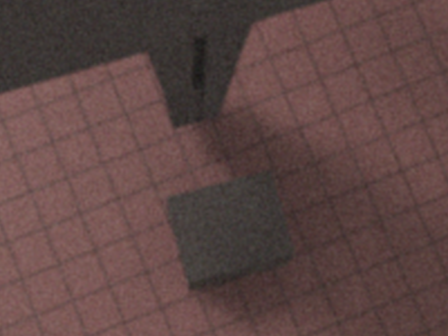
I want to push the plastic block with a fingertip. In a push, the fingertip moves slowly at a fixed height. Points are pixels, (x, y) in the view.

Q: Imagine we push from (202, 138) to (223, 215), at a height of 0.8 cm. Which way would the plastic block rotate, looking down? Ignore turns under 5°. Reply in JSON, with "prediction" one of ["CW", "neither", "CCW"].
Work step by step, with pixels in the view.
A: In the view, it goes mostly down.
The center of mass is at (229, 232).
The push's line passes through the center of mass.
Pushing down, through the center of mass, slides it with almost no turn.
Answer: {"prediction": "neither"}
